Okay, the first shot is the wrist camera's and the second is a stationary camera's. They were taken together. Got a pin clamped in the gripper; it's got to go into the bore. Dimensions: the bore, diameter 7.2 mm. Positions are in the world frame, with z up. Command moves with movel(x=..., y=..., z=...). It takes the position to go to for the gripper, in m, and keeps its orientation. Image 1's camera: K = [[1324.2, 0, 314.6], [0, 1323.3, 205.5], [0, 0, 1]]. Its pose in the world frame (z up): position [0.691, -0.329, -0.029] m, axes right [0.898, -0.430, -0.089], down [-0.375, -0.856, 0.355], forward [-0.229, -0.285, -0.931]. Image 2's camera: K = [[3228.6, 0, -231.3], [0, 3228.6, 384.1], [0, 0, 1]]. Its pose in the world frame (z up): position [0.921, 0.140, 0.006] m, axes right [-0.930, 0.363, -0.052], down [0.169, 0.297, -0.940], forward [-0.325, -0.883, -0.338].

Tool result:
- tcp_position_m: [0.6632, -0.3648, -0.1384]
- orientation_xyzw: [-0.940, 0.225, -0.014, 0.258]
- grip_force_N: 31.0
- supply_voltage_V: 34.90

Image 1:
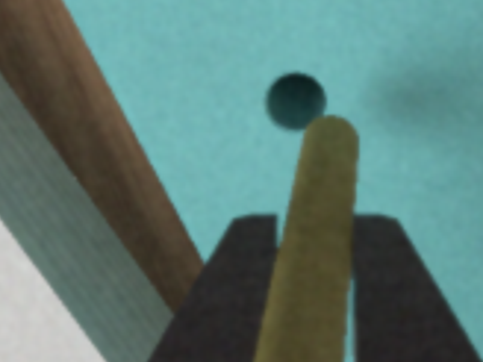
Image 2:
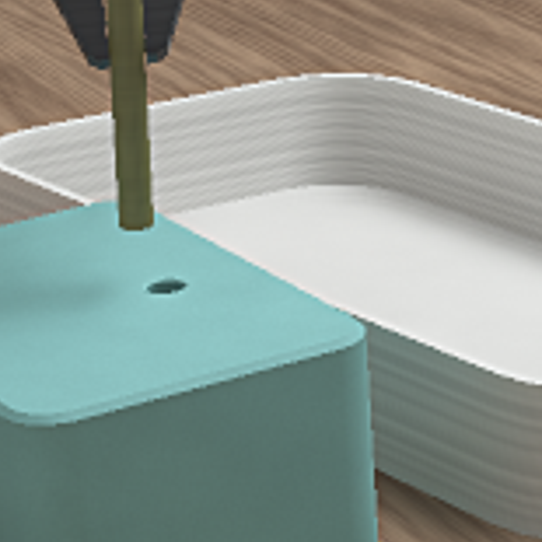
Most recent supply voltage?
34.90 V
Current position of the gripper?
[0.6632, -0.3648, -0.1384]
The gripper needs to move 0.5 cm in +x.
movel(x=0.6682, y=-0.3648, z=-0.1384)
